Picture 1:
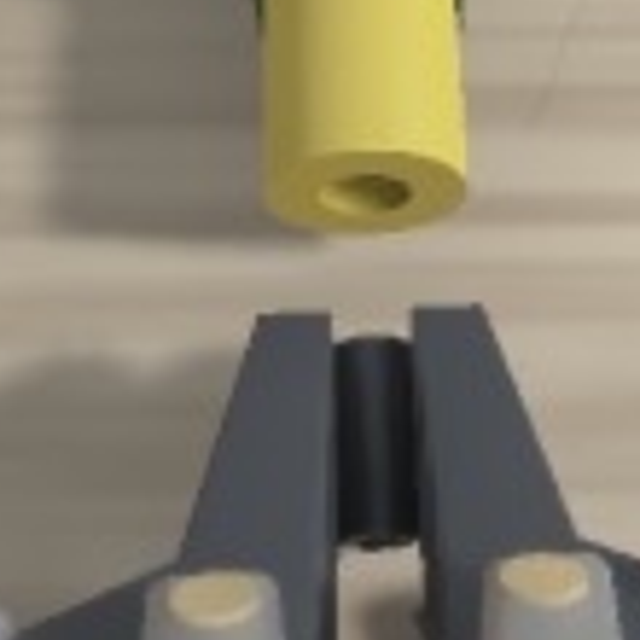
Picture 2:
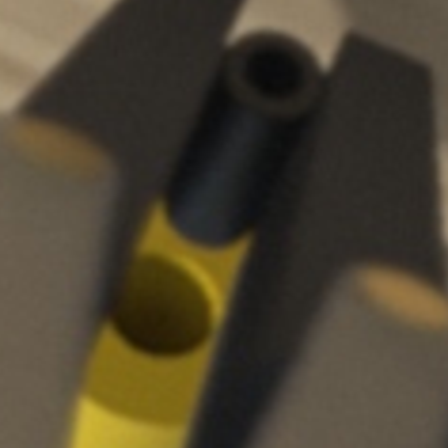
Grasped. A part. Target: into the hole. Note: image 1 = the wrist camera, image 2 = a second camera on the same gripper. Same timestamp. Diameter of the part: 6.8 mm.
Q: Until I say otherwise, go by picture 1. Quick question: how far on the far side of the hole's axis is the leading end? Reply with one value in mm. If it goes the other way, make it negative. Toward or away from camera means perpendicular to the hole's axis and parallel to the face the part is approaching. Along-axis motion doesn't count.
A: 0.0
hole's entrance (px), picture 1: (366, 194)
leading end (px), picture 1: (372, 347)
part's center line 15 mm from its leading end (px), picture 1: (378, 517)
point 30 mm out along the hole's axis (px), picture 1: (378, 519)
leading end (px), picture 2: (210, 205)
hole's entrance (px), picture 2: (161, 304)
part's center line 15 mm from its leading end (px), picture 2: (265, 90)
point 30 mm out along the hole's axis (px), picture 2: (266, 89)
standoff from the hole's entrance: 14.8 mm
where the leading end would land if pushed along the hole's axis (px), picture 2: (161, 304)
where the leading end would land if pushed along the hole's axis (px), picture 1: (366, 194)
